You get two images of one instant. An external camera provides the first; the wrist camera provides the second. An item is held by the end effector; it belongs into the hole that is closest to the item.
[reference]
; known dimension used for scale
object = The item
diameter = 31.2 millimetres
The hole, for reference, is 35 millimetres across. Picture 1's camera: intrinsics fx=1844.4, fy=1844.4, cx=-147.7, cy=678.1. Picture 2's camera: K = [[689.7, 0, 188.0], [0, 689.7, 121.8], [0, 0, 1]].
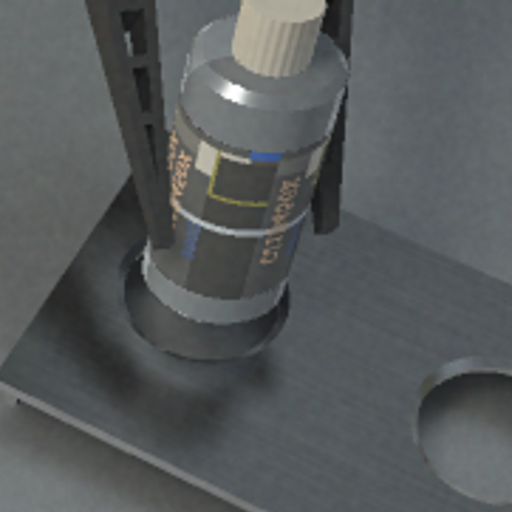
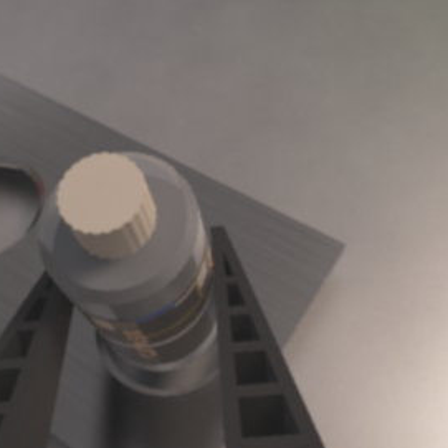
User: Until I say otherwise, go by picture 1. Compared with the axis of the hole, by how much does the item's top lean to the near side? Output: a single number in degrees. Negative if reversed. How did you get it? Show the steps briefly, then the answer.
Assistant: Lower end at (211,280)
50 mm back along its center line: (261,89)
If it were straight, that would be at (261,119)
The difference has a component of 31.7 px to the far side
At about 3.78 px/mm, that's 31.7 / 3.78 = 8.4 mm
Its top leans asin(8.4 / 50) = 10° that way, so its lower end points to the near side
=> -10
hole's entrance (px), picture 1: (202,291)
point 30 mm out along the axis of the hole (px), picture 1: (230,200)
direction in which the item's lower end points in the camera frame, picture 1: [-0.04, 0.59, 0.81]
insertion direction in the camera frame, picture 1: [-0.02, 0.44, 0.90]
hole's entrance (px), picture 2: (168,320)
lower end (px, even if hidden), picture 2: (162,310)
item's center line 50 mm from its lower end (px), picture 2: (124,236)
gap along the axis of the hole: 4.7 mm
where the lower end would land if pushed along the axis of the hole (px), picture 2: (164,318)
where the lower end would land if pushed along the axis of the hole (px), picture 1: (207,294)

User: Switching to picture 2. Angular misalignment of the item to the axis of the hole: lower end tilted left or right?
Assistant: right

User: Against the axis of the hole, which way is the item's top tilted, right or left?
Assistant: left
